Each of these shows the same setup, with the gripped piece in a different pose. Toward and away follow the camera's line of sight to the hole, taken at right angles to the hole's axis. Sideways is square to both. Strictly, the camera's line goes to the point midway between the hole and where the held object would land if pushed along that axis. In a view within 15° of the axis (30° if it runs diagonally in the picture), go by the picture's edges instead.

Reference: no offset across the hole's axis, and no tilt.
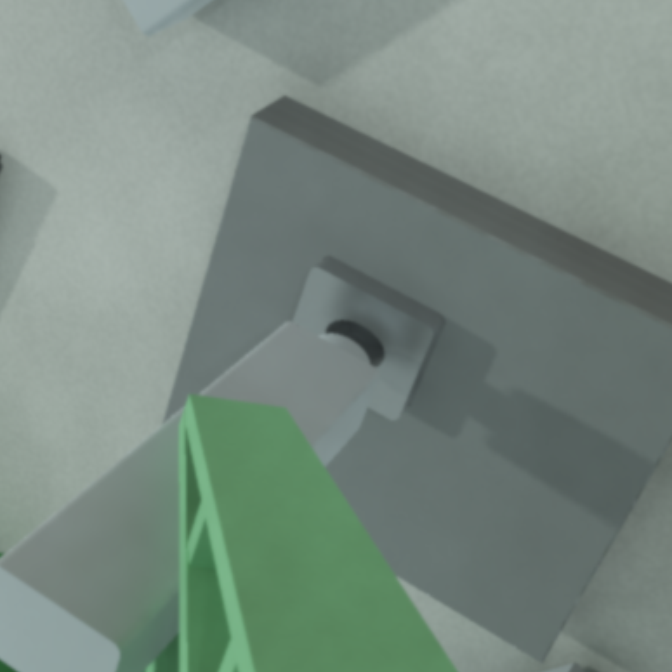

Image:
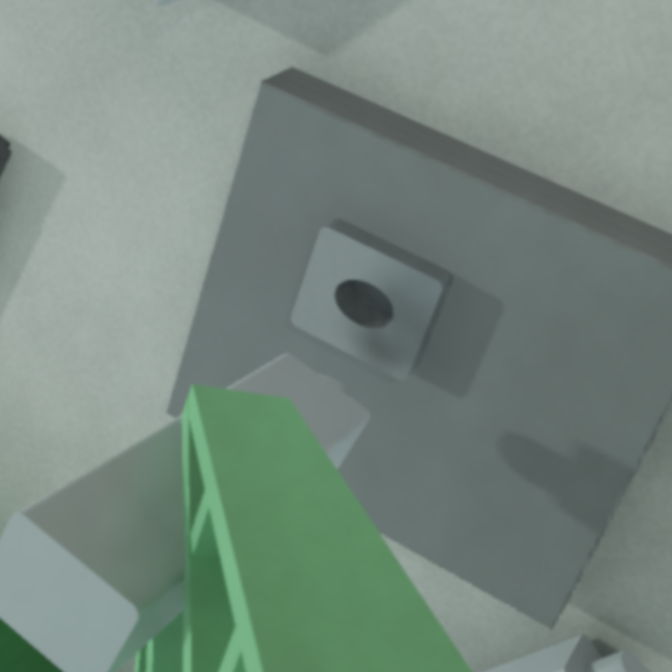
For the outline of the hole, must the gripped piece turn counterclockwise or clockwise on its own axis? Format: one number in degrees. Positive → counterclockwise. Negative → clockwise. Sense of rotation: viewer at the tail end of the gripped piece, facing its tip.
+9
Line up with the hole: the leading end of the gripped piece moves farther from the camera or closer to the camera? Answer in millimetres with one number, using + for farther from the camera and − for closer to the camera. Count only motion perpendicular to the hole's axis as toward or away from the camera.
-7.6
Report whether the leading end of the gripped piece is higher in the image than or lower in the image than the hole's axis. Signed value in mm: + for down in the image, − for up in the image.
+5.8
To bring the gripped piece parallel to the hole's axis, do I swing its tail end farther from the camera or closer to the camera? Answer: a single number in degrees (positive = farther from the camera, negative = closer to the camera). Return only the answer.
+6
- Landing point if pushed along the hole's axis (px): [355, 373]

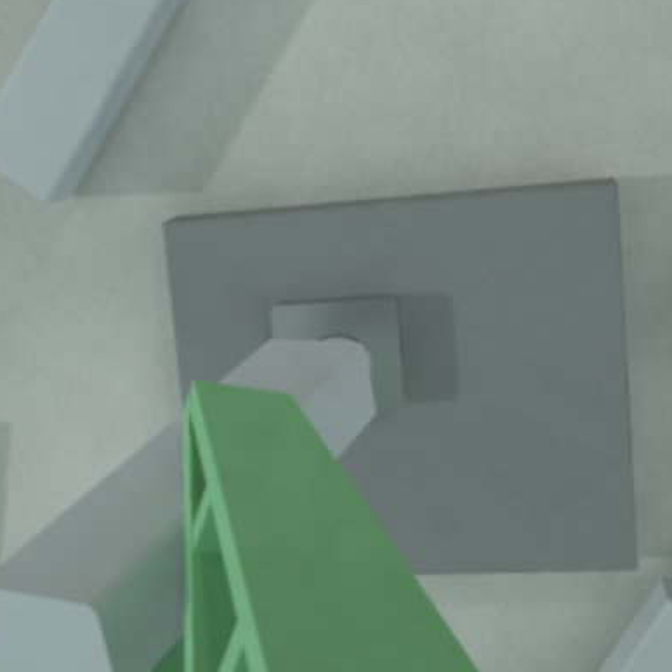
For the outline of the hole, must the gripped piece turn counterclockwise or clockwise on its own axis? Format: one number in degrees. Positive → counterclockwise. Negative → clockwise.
-1
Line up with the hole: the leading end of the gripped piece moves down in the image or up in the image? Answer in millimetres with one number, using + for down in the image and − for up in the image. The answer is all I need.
+3.8
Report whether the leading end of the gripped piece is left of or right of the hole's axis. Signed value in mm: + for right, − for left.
+2.8
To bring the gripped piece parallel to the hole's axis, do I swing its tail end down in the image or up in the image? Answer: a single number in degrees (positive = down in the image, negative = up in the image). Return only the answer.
-15
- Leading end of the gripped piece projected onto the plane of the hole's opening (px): [358, 328]

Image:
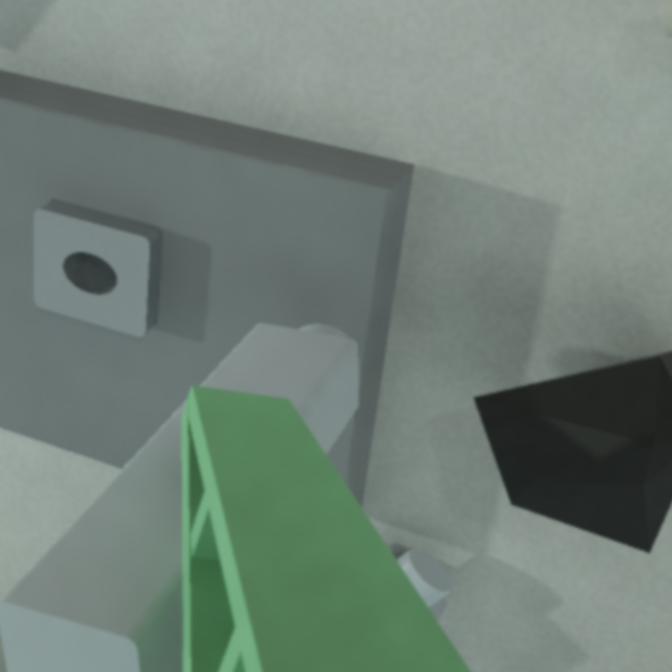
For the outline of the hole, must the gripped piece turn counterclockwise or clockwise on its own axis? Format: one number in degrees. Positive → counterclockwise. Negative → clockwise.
-7
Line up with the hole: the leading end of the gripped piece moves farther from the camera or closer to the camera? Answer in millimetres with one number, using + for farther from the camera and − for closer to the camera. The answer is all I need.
+19.1
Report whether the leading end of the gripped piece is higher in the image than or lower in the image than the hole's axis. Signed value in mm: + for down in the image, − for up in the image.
+26.5
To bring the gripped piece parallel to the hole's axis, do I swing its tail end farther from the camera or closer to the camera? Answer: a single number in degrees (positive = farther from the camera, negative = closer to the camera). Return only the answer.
-2
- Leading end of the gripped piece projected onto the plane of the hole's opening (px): [328, 338]

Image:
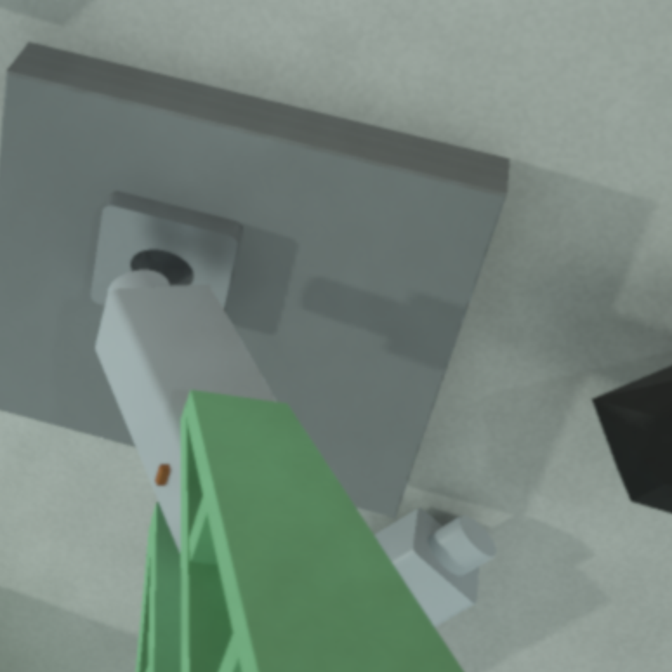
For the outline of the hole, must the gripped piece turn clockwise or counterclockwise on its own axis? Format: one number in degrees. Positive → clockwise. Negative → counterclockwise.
-4
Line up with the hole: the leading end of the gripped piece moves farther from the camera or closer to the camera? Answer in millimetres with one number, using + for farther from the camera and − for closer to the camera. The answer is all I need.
+0.9
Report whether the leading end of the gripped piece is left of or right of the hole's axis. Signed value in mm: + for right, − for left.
-1.8
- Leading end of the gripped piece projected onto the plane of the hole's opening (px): [150, 259]

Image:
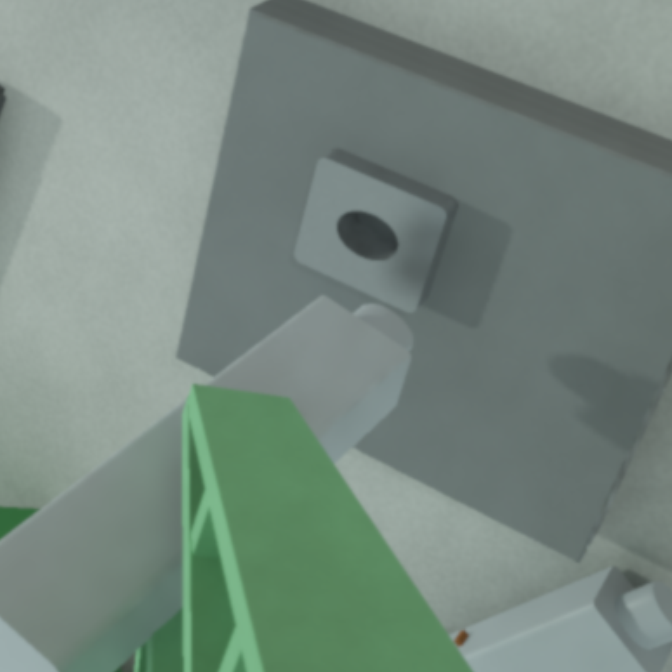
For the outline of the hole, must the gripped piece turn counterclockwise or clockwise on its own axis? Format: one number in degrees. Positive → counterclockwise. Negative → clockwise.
+4
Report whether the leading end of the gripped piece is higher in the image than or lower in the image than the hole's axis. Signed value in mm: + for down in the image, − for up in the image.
+9.3
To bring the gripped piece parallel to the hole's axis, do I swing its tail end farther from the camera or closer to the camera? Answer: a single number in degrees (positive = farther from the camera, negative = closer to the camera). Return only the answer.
-14
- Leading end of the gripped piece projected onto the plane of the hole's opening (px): [412, 301]

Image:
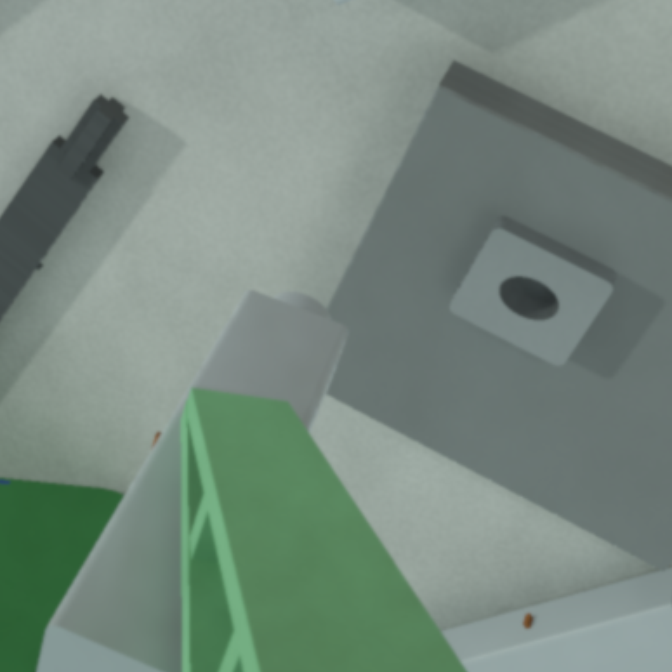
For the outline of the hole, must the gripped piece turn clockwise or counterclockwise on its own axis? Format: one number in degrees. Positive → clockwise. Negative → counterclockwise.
+6
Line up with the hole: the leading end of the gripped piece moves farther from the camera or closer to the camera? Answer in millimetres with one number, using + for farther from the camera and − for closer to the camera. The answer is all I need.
+0.1
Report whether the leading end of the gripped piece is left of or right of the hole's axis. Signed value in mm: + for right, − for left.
-24.4
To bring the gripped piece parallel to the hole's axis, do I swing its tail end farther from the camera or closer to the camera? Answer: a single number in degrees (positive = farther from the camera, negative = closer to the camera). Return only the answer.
-3
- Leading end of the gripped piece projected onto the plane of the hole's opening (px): [356, 220]

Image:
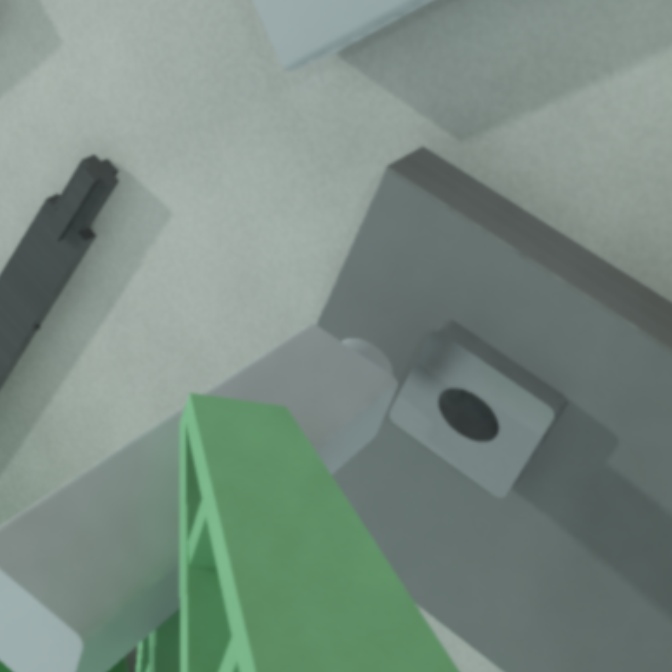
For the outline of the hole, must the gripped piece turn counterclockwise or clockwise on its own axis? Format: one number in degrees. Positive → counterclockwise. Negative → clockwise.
-2
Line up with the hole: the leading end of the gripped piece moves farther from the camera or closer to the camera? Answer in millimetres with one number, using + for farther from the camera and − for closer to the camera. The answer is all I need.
-4.5
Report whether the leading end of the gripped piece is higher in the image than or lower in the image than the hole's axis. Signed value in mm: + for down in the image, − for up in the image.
-12.0
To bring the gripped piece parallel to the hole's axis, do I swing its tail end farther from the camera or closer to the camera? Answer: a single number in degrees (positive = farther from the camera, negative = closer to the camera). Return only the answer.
-2
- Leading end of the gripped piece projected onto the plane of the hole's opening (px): [377, 354]
